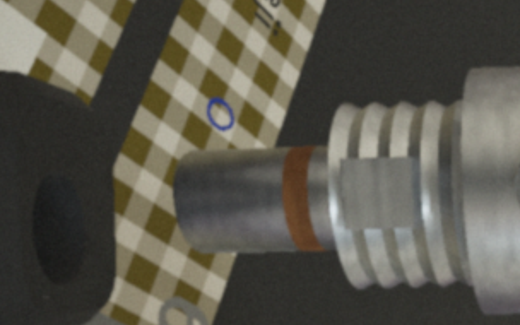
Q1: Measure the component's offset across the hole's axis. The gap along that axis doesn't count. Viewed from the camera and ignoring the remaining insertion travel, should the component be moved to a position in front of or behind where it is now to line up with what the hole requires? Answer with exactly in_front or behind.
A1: in_front

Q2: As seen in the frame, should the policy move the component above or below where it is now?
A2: Below

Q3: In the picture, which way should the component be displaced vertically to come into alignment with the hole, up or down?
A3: Down

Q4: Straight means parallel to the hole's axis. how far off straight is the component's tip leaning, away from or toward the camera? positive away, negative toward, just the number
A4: +6°

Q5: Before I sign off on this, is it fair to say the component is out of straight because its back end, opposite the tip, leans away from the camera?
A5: No

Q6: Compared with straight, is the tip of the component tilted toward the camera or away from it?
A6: The tip is tilted 6° away from the camera.

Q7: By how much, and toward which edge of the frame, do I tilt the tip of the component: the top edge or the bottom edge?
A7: 3° toward the top edge

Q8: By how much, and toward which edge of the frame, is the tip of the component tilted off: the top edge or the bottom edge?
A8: 3° toward the bottom edge
